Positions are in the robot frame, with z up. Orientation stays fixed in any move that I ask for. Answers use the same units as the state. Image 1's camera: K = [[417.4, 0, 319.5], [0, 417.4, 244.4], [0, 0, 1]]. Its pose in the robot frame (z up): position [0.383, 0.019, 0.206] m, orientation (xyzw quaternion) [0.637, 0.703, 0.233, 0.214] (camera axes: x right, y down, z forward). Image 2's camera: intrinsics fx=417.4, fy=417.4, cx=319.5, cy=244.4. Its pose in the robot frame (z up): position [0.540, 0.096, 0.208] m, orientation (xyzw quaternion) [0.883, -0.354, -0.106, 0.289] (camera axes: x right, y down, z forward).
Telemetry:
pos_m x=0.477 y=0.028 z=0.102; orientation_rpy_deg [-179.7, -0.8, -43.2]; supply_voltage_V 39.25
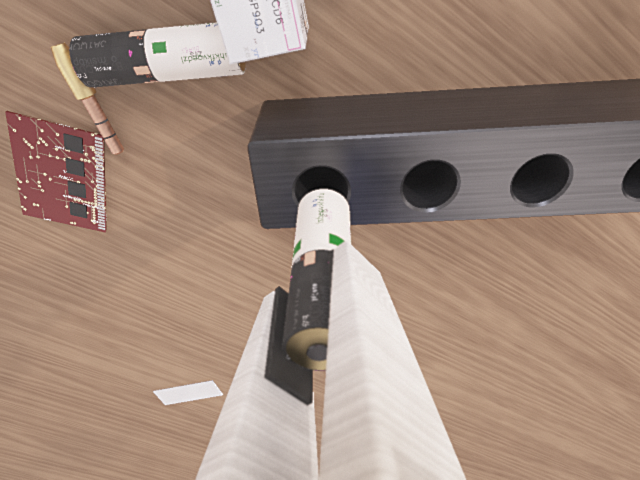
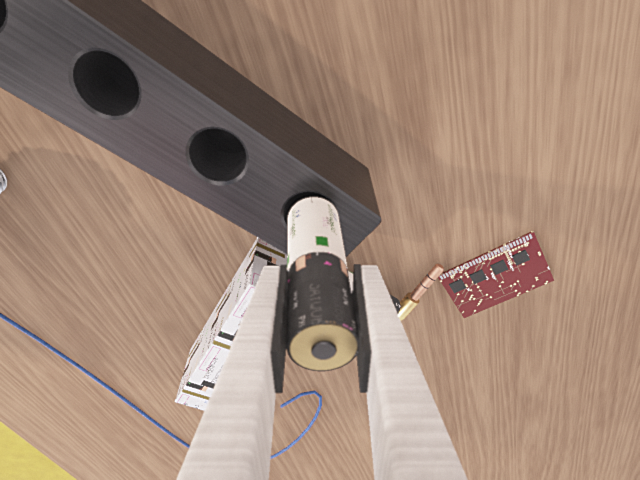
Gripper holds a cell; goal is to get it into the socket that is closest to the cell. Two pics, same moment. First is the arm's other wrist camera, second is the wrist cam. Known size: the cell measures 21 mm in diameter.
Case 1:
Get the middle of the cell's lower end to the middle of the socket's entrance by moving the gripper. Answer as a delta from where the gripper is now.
x=-0.004 y=-0.001 z=-0.008
